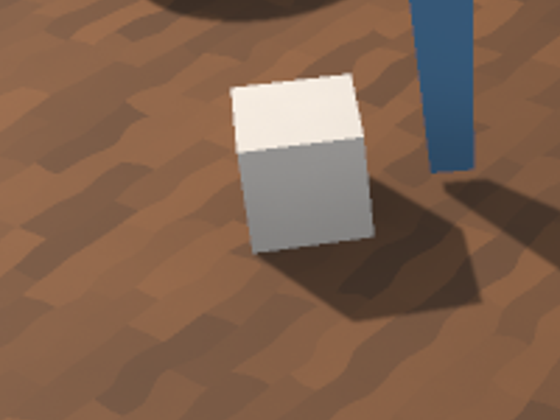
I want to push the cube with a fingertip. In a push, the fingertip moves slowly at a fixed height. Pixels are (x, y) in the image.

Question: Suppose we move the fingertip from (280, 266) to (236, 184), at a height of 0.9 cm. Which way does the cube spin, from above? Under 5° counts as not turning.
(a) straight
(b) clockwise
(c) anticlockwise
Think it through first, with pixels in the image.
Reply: In the image, it goes mostly up.
The center of mass is at (302, 162). Projected to the push's height, it's at (305, 184).
The push's line passes left of the center of mass.
Pushing up, left of the center of mass, turns it clockwise.
Answer: b
